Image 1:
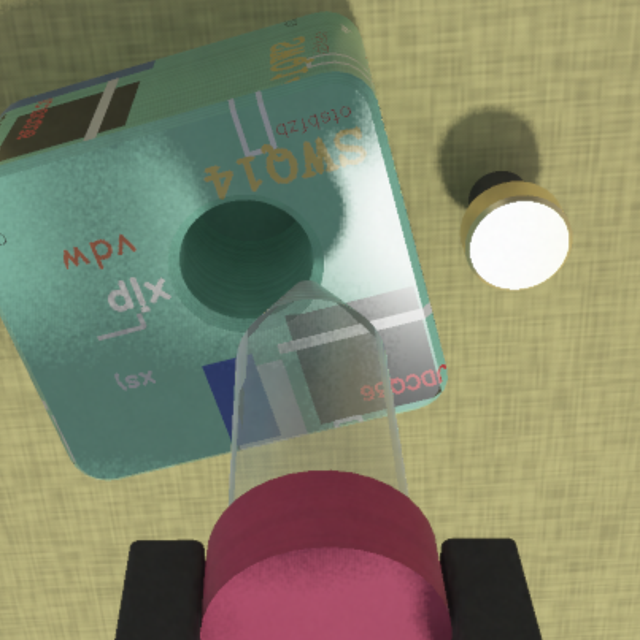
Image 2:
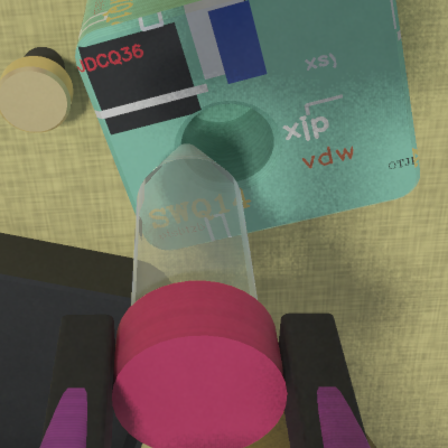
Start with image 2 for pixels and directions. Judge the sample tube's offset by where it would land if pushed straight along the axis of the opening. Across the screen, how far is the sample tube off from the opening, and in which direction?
11.3 mm to the left
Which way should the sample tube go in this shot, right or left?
It should go right.
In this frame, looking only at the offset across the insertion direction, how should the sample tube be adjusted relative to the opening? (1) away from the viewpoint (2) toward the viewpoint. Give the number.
1
